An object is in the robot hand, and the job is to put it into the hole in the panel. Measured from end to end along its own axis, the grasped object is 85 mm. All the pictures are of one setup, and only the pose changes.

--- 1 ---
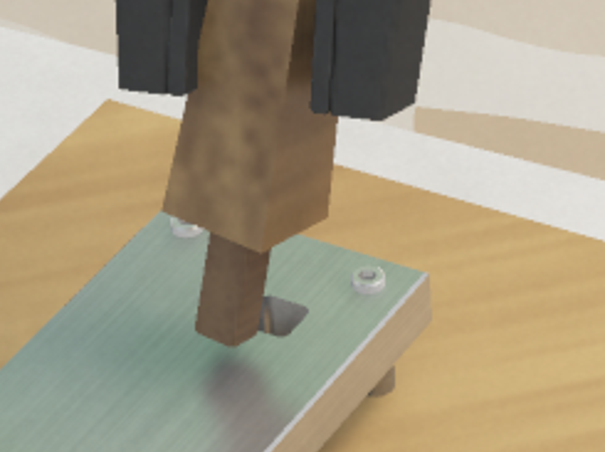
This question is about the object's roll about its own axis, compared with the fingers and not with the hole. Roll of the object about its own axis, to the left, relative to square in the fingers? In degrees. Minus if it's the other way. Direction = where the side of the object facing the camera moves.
+13

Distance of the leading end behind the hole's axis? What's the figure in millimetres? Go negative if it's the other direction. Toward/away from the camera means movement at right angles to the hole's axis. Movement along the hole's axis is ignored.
-6.9

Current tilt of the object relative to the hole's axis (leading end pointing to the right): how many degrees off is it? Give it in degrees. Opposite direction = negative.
-13

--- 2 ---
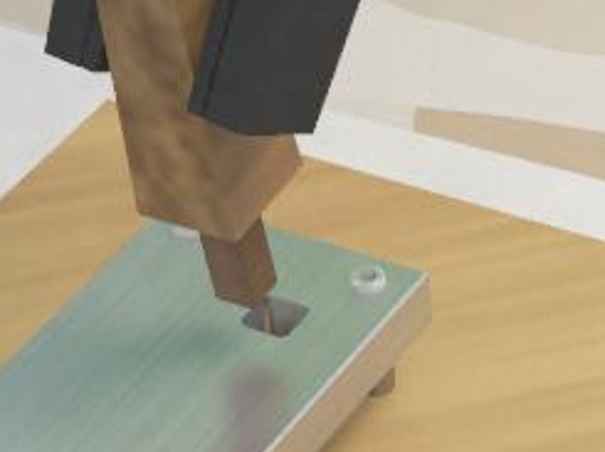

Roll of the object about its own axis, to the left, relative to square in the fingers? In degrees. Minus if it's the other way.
-6

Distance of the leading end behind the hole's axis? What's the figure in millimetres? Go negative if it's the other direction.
-3.7

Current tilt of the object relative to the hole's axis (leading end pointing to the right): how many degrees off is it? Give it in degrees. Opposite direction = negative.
+7

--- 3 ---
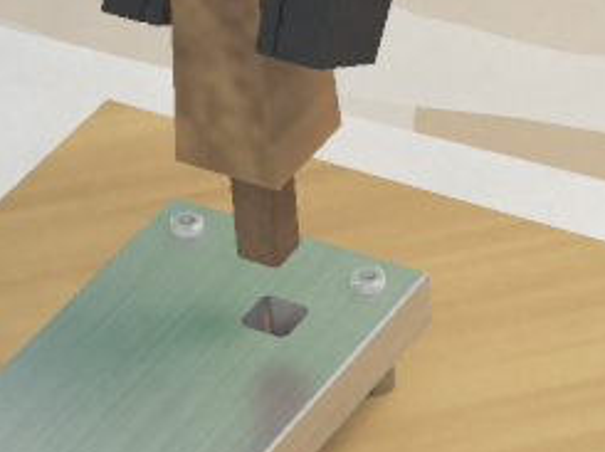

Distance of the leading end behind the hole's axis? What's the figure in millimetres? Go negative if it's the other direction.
0.0

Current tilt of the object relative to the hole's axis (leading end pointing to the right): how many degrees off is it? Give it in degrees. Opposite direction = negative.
0

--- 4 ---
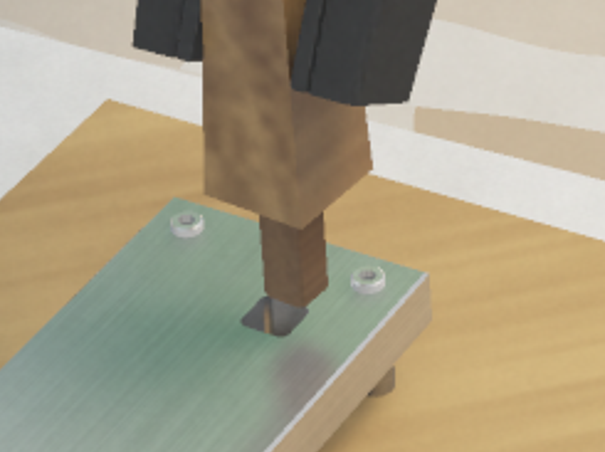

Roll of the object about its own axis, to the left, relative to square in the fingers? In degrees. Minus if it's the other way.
+5

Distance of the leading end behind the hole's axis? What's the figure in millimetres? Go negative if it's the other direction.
-2.1

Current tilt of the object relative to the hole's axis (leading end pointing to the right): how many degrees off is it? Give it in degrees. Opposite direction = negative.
-1

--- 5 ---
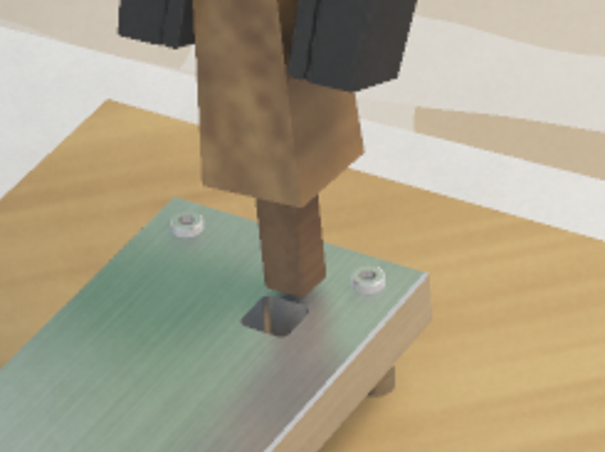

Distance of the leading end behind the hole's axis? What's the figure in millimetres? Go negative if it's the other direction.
+4.7

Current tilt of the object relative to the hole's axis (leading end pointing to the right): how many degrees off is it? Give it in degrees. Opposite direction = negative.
+1

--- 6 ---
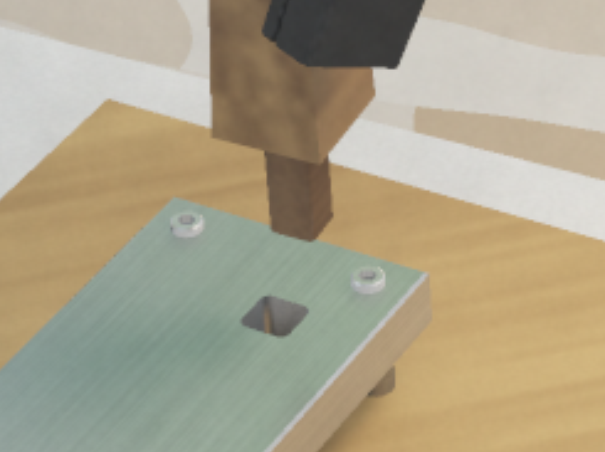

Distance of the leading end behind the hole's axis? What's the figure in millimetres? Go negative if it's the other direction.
-2.1

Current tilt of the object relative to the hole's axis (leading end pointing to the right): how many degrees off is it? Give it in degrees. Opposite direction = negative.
0

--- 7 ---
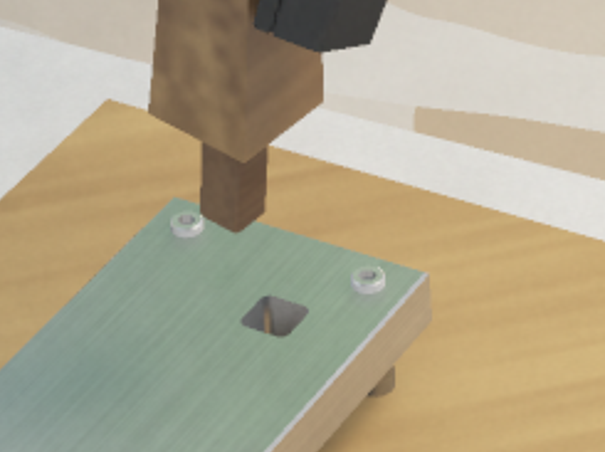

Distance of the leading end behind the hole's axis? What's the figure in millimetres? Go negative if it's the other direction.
-6.1

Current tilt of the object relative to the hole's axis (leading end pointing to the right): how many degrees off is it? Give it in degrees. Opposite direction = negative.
-6

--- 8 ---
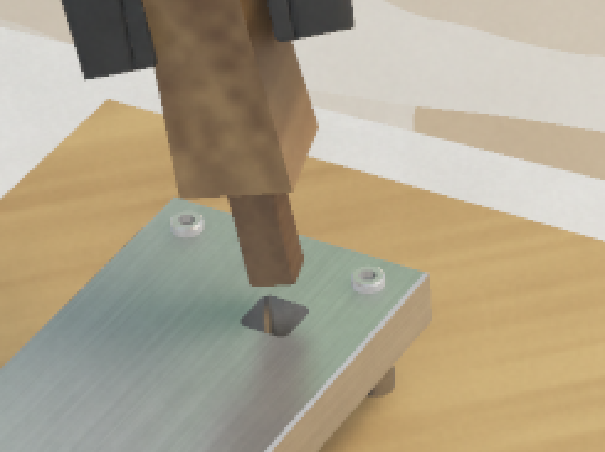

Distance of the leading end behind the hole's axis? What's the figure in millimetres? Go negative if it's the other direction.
+1.2

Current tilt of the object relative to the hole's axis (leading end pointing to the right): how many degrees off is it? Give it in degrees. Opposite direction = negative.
+8
